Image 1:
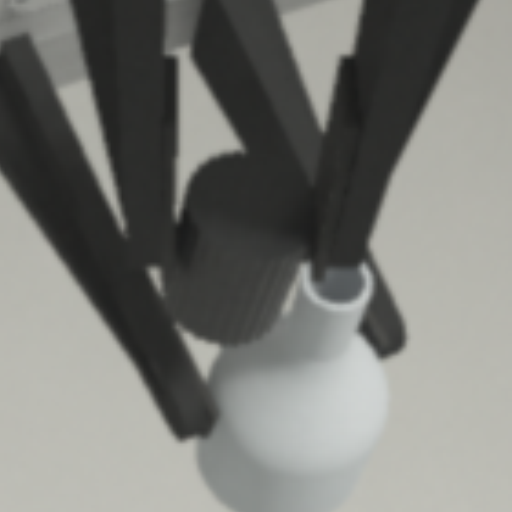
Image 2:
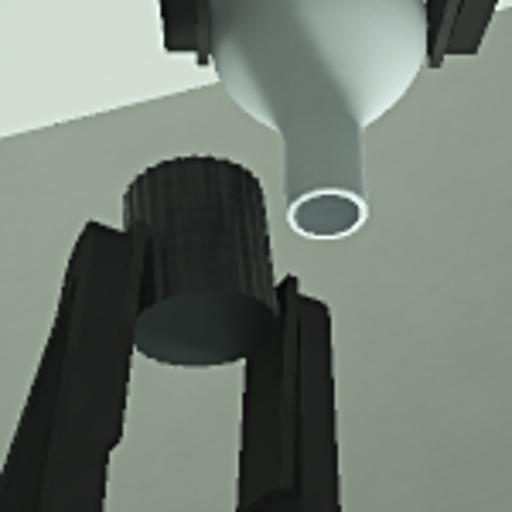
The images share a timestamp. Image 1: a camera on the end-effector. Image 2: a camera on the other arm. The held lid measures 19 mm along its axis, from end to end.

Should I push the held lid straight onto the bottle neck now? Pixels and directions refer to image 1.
No. Tilt the held lid's rear end 5.1 degrees left and 2.0 degrees toward the camera, pivoting on its leading end. Move the held lid 16 mm right and 9 mm away from the camera. Then slide it straight on.
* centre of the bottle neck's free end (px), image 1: (336,279)
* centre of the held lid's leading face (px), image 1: (221,294)
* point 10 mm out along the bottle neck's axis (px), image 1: (351,235)
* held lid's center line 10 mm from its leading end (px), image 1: (237,249)
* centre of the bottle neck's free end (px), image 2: (326,215)
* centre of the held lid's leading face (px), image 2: (193,201)
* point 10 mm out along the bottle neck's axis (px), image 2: (330,278)
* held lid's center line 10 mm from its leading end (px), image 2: (199,266)
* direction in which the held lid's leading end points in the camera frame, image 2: [-0.09, -0.88, 0.47]
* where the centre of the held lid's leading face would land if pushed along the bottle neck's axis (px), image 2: (193,195)
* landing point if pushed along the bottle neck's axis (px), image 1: (220,299)
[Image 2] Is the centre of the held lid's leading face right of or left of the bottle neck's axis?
left
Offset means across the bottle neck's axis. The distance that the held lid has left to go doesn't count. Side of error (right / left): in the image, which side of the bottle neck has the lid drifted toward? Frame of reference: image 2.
Left
